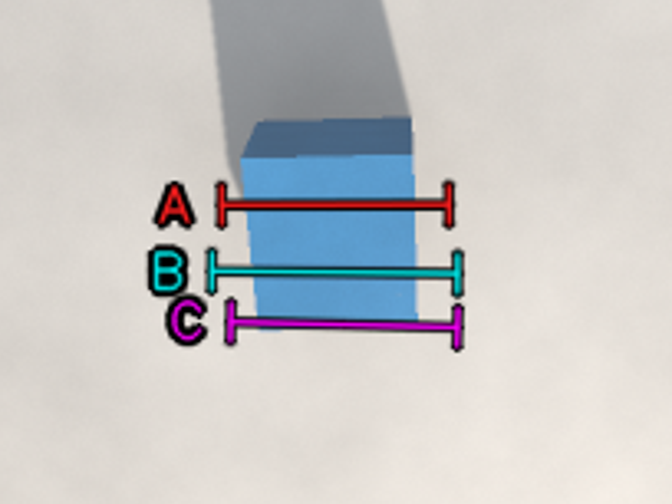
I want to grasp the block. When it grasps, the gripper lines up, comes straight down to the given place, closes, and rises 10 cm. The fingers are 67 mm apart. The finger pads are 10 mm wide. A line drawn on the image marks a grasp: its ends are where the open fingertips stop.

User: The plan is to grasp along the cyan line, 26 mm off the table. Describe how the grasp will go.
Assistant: It's held firmly, and lifts cleanly.
